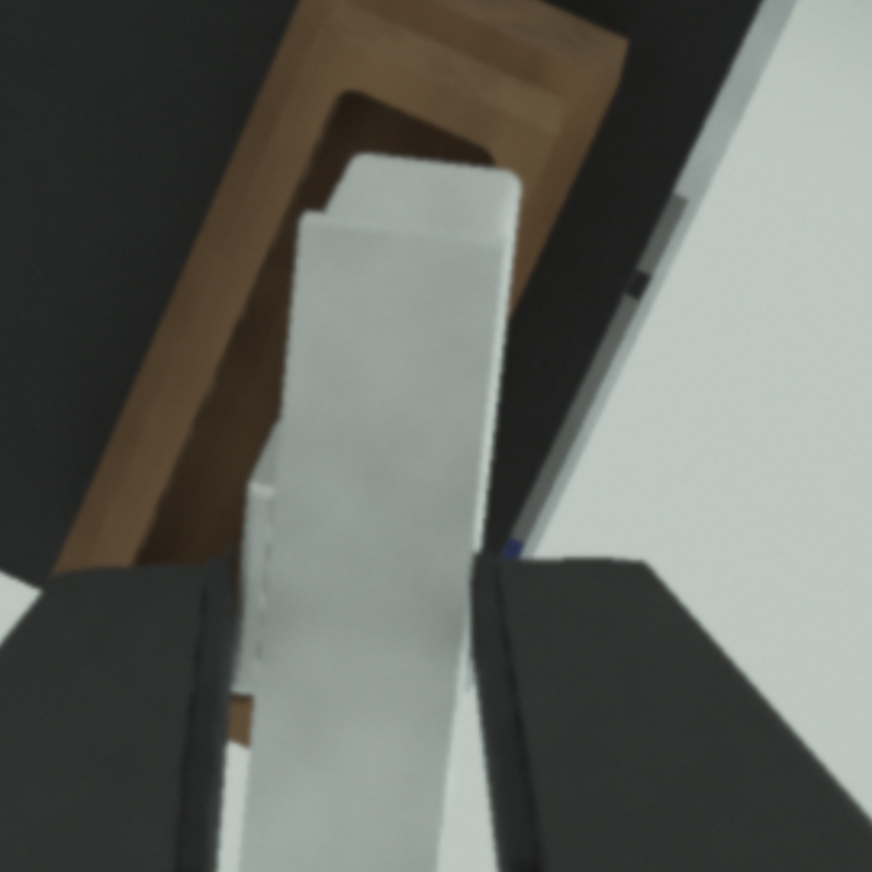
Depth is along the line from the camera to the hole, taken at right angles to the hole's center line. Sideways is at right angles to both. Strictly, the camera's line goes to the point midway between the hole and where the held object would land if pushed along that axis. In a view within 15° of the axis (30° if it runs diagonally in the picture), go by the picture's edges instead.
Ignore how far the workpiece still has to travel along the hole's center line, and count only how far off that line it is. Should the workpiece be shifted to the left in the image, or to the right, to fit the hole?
It should be shifted to the left.
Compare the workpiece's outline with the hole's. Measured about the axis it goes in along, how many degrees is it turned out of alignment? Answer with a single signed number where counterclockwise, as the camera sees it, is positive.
+18 degrees
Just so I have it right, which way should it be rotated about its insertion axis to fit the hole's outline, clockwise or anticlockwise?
Clockwise
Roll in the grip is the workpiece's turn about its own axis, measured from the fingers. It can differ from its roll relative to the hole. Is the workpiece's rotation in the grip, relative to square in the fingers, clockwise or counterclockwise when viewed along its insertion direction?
Clockwise
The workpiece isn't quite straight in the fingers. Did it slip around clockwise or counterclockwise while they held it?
It slipped around clockwise, 7 degrees.
